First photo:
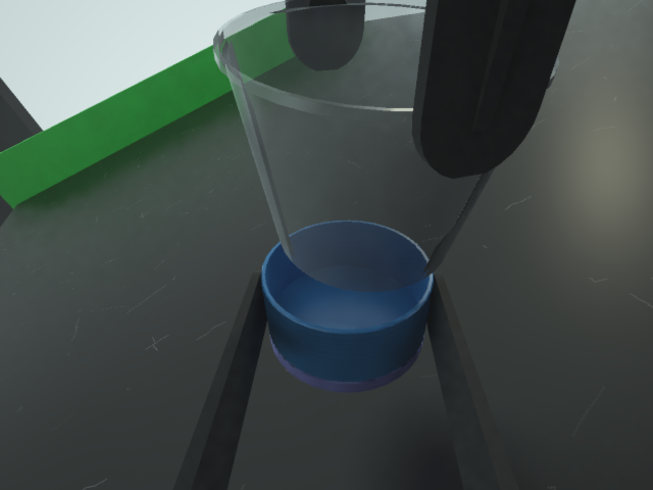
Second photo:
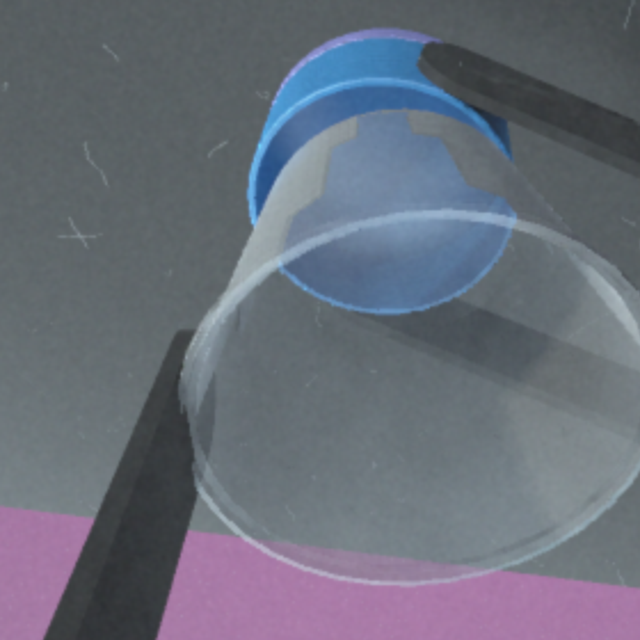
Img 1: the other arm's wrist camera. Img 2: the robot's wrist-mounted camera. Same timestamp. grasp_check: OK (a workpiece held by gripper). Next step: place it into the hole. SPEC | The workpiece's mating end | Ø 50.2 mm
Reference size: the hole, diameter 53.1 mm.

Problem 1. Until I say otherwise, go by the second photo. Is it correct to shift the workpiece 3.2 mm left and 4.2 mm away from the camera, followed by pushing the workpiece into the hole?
No. Tilt the workpiece's tail end 6 deg left, pivoting on its leading end. Then make that move, and slide it straight in.
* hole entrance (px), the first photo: (346, 267)
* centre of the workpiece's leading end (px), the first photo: (363, 228)
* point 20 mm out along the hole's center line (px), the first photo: (346, 215)
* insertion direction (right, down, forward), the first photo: [0.02, 0.79, 0.61]
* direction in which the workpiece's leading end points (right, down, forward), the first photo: [-0.02, 0.73, 0.68]
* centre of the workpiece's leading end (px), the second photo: (397, 232)
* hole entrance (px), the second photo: (383, 206)
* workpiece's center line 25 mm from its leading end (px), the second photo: (409, 308)
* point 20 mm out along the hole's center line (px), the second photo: (378, 258)
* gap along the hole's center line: 16.8 mm
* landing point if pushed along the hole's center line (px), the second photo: (400, 189)
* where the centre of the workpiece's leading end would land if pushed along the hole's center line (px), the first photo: (362, 271)
